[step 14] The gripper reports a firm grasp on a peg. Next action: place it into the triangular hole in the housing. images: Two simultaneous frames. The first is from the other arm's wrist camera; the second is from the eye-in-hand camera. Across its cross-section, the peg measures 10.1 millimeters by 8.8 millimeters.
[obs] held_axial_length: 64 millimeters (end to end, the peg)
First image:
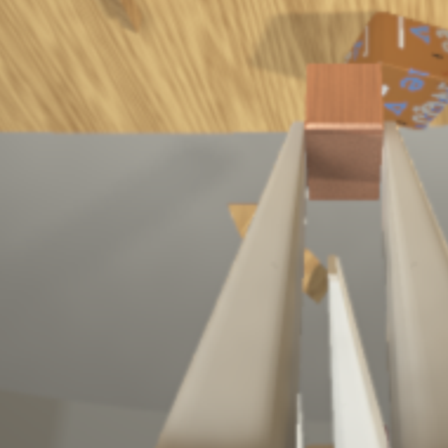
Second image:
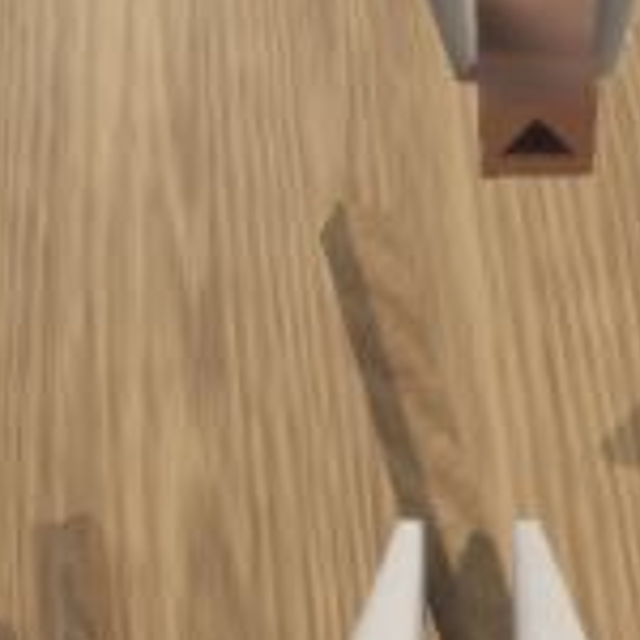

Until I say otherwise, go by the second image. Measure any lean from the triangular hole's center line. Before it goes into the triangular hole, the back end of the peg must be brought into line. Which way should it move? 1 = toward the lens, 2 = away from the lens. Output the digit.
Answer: 1
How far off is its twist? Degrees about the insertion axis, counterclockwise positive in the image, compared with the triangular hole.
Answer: +6
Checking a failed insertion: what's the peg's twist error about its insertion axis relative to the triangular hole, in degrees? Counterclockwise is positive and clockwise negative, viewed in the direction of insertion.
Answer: 6°
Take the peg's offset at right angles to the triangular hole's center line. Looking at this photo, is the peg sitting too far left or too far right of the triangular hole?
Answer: It's sitting too far left.
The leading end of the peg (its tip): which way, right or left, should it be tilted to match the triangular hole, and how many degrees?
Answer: Right, 17°
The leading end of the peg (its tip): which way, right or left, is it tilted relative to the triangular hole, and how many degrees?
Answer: Left, 17°
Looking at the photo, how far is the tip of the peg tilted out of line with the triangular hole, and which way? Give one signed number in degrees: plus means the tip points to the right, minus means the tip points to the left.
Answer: -17°
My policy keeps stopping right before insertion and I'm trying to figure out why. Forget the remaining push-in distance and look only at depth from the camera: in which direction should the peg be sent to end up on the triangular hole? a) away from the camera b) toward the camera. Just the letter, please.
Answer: a
